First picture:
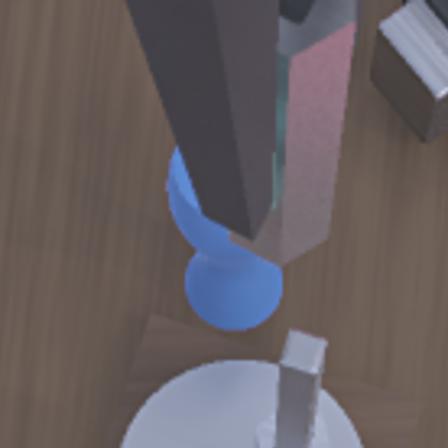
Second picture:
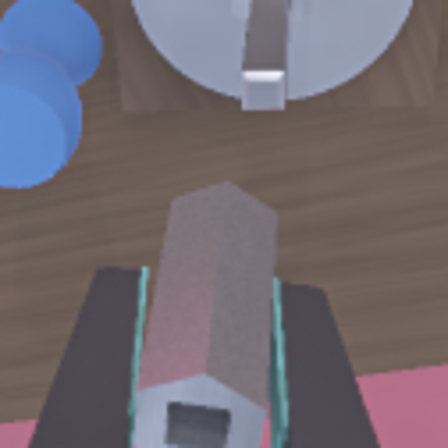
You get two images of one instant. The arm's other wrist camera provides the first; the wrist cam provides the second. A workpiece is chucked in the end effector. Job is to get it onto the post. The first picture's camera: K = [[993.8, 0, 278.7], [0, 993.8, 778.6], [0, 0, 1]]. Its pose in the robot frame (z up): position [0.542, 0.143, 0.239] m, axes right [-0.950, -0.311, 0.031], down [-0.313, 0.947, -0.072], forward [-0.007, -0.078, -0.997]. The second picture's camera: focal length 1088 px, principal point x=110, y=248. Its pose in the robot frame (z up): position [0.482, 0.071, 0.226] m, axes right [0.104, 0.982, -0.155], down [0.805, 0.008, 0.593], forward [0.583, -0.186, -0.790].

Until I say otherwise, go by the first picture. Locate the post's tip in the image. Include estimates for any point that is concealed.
x=303, y=348
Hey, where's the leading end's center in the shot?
x=277, y=213
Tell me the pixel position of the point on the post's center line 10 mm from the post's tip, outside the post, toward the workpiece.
x=307, y=315
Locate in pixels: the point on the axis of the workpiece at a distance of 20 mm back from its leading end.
x=281, y=105
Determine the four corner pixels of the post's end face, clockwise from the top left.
x=293, y=328, x=324, y=338, x=314, y=368, x=283, y=358
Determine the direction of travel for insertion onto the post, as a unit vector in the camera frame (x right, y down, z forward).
[-0.03, 0.07, 1.00]
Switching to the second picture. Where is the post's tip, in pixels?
x=262, y=94
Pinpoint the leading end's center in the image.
x=221, y=229
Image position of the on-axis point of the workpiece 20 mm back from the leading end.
x=209, y=327
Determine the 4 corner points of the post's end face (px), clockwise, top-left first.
x=244, y=78, x=280, y=77, x=281, y=109, x=245, y=110
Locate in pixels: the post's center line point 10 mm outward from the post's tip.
x=259, y=128
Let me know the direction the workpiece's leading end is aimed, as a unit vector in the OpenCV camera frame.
[0.15, -0.59, 0.79]
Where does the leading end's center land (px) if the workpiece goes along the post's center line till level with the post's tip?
x=233, y=134
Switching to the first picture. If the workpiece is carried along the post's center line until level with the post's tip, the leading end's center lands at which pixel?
x=272, y=309
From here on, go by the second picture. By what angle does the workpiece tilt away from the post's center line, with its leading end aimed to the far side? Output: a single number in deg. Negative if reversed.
0
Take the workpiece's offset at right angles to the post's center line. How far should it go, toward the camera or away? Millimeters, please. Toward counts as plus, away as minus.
+7.3 mm
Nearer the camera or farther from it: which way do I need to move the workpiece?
Nearer the camera.
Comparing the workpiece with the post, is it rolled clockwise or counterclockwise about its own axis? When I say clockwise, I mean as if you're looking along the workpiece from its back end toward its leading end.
Clockwise
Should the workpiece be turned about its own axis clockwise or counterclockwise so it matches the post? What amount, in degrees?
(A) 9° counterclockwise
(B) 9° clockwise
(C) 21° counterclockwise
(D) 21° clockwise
A
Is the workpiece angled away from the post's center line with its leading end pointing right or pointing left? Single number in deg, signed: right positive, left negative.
0
